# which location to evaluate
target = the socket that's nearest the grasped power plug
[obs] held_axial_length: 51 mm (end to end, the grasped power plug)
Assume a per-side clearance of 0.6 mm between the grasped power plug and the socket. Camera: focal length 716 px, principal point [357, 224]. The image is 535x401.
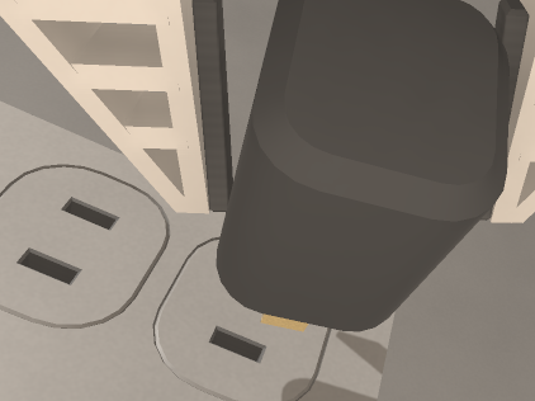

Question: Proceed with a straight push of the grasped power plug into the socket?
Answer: No. Swing the grasped power plug's tail end 20 degrees to the far side, pivoting on its leading end. Turn it 11 degrees clockwise, as seen from its tail end. Move the grasped power plug 3.3 mm left. Then push it straight in.
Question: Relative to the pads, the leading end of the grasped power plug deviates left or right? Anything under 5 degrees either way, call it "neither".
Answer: Left
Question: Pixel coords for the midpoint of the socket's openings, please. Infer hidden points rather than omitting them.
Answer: [250, 314]
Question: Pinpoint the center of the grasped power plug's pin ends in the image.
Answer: [289, 283]
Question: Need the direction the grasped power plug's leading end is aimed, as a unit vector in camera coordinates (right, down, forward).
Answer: [-0.27, 0.44, 0.86]
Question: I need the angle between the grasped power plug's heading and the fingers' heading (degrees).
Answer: 30 degrees
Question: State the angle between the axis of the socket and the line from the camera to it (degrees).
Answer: 41 degrees
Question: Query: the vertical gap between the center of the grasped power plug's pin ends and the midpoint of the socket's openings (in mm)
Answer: 9.9 mm
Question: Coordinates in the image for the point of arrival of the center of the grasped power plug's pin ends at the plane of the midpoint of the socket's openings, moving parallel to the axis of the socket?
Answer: [270, 322]
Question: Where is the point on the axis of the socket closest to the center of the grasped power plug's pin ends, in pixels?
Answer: [269, 274]
